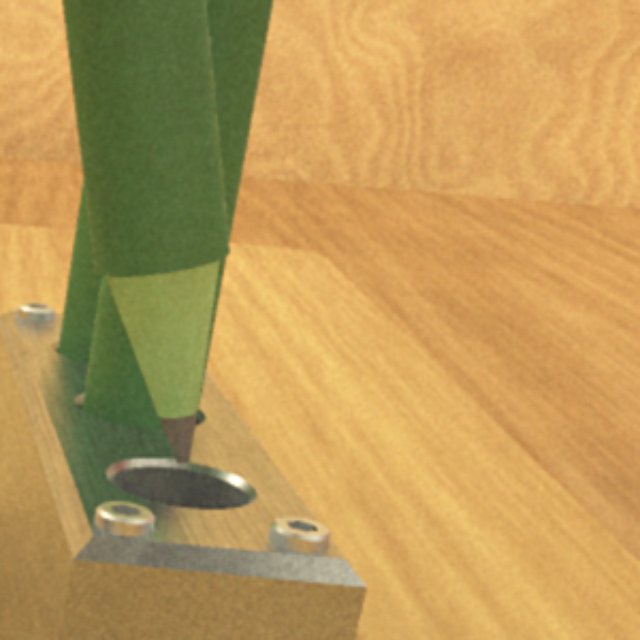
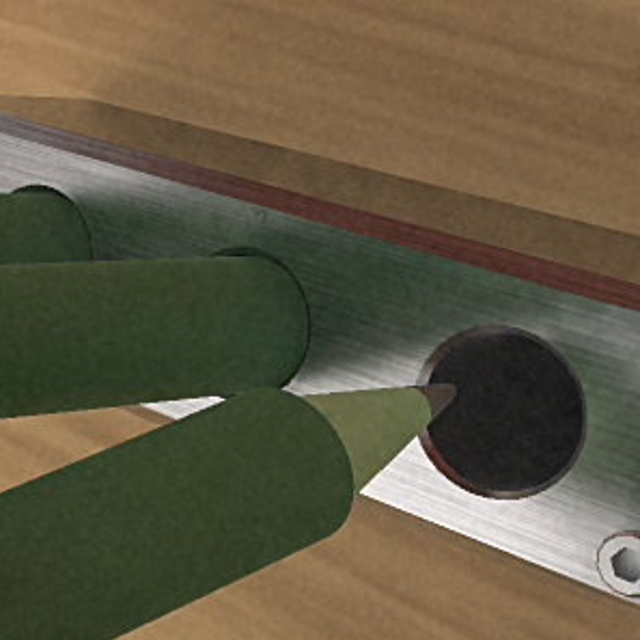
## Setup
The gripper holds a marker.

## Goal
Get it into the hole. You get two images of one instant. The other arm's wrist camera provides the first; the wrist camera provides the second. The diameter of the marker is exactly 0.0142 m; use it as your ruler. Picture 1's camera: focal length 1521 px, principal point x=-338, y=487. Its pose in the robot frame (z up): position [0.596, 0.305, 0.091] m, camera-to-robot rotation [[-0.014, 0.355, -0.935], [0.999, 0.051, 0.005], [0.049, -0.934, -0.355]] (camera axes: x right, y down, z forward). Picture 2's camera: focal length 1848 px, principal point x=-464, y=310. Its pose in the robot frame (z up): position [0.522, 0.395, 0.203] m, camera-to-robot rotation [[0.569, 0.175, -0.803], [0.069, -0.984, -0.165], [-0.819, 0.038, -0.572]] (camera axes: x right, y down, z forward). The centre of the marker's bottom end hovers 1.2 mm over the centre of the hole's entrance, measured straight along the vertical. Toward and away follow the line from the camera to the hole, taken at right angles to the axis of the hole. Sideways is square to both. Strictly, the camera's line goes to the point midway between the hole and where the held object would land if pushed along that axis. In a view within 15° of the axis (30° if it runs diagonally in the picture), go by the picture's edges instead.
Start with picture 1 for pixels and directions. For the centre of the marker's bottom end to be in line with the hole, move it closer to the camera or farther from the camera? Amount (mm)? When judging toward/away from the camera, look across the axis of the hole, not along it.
Closer, 4 mm
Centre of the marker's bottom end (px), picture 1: x=183, y=461
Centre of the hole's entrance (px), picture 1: x=180, y=482
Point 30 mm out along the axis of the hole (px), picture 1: x=229, y=214
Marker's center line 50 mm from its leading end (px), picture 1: x=133, y=9
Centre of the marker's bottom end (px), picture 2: x=450, y=390
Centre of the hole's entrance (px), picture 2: x=496, y=412
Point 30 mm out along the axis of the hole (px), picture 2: x=307, y=437
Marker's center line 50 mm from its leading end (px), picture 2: x=59, y=564
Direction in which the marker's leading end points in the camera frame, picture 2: [0.86, -0.26, 0.45]
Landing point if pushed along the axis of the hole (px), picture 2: x=457, y=389
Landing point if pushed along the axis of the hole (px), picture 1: x=181, y=471
